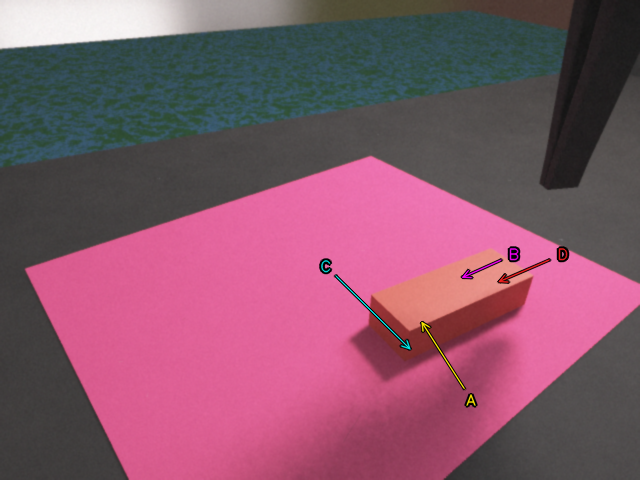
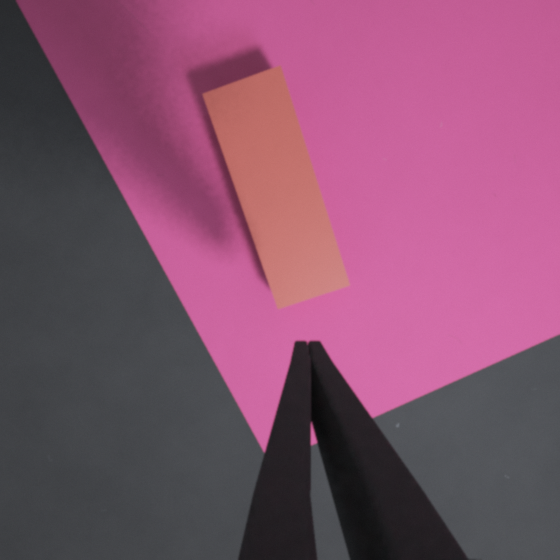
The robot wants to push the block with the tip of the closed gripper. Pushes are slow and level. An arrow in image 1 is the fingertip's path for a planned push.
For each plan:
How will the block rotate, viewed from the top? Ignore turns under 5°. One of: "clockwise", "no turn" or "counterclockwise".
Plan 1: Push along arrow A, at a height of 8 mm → clockwise
